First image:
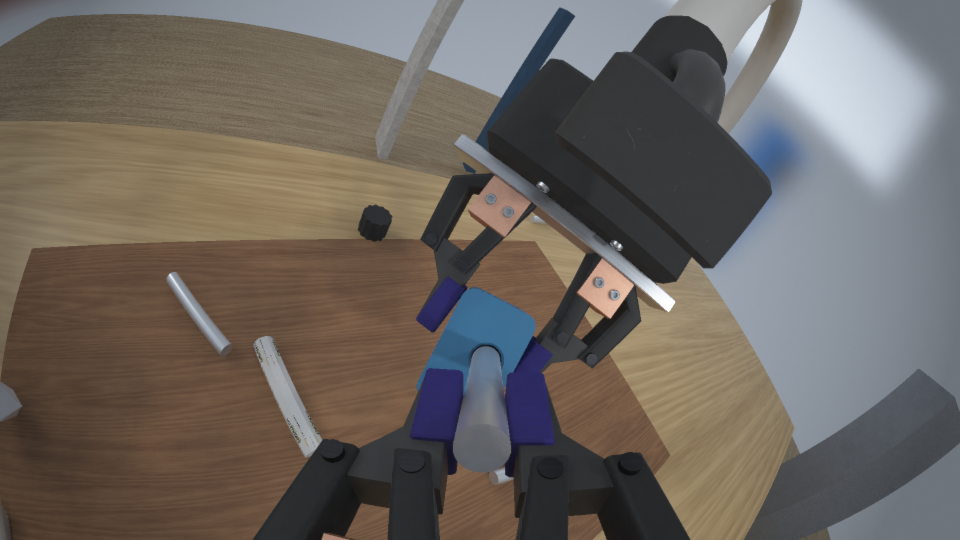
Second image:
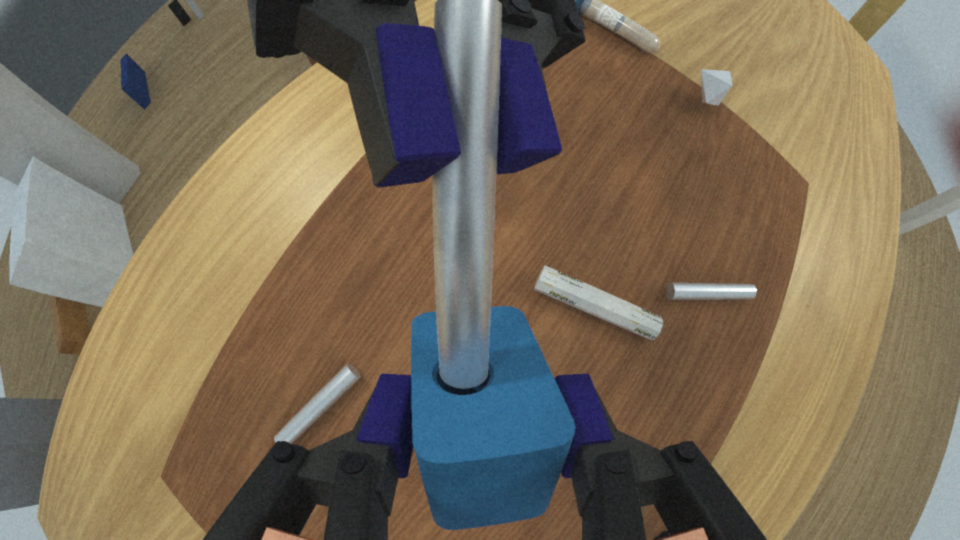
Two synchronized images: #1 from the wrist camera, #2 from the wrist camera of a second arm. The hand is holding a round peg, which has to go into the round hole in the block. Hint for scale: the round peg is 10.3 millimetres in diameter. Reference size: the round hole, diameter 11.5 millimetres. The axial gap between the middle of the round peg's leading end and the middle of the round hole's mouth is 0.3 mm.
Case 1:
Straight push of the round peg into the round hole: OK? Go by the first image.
Yes. It's lined up and straight, so push it straight in.
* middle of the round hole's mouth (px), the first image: (486, 359)
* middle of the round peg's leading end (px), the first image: (485, 359)
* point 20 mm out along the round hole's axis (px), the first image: (487, 374)
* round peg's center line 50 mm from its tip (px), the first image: (483, 410)
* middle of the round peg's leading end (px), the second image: (463, 371)
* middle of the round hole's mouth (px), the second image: (462, 372)
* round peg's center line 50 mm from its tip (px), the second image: (465, 118)
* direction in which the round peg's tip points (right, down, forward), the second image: [-0.03, 0.91, 0.42]
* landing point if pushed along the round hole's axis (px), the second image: (463, 372)
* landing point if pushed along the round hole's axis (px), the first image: (485, 359)

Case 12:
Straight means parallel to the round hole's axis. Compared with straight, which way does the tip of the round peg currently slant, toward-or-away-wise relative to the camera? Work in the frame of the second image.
Toward the camera
